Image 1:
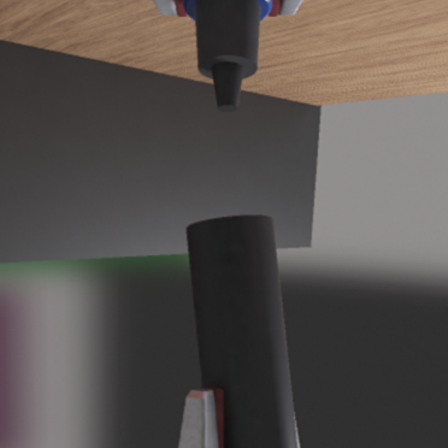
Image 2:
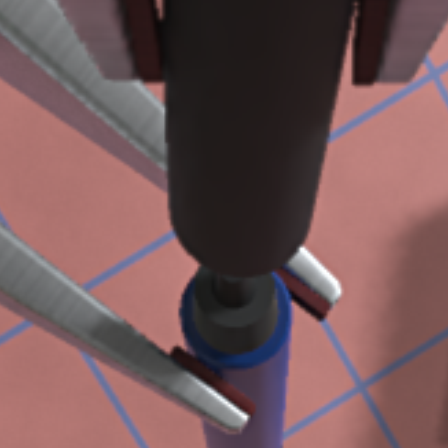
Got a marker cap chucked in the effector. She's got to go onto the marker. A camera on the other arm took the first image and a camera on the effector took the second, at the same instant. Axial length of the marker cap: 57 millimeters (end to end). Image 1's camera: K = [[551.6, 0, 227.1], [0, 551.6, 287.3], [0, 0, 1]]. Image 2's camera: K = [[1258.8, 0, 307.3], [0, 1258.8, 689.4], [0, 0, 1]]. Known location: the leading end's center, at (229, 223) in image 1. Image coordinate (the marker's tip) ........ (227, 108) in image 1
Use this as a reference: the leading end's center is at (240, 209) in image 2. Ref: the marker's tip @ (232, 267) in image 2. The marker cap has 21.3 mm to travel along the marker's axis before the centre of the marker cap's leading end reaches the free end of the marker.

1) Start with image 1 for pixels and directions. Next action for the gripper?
Tilt the marker cap's tail end 6° left, pivoting on its leading end. Shift the marker cap 1.5 mm to the near side. Then push it straight on.
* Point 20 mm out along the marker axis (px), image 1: (227, 215)
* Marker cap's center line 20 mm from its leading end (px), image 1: (240, 328)
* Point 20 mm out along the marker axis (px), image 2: (228, 207)
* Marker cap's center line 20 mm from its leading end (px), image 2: (248, 113)
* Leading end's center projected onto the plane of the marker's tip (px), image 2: (243, 272)
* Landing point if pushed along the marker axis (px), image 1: (229, 111)
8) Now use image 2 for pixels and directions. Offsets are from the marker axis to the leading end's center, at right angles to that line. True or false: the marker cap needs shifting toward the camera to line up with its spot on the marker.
False
